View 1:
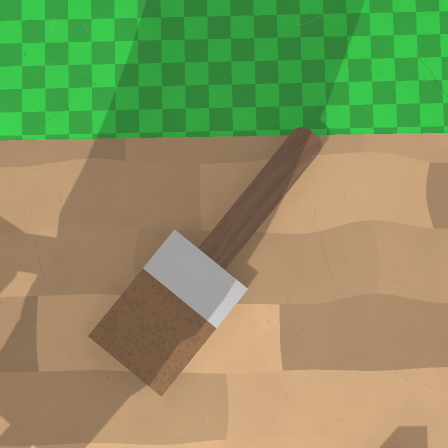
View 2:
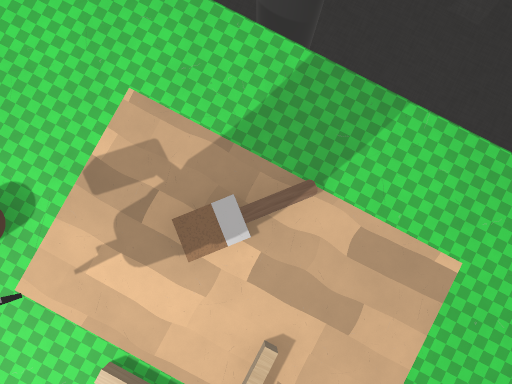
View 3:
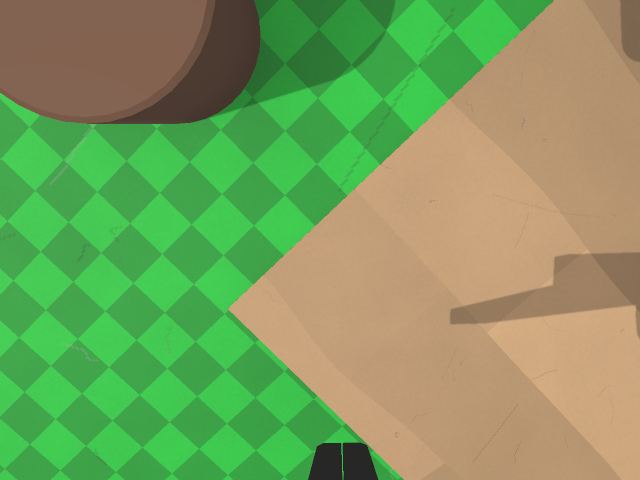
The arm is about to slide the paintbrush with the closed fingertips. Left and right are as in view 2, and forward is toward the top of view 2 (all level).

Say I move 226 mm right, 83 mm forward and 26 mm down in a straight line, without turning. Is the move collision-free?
Yes
